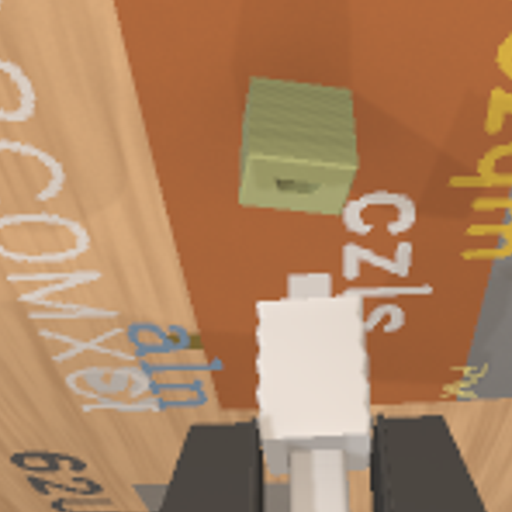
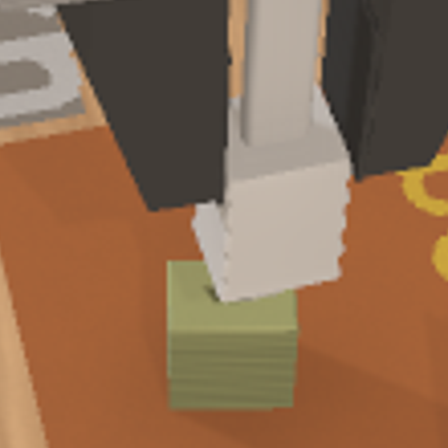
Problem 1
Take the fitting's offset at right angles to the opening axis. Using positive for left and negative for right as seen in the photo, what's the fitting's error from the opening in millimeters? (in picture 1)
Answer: -1.2 mm
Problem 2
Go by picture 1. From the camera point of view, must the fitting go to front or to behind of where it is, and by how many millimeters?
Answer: To front, 6.6 mm
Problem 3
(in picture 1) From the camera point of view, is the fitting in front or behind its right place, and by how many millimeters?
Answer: Behind, 6.6 mm
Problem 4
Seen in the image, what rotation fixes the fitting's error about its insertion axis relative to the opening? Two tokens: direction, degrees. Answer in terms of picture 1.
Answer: clockwise 14
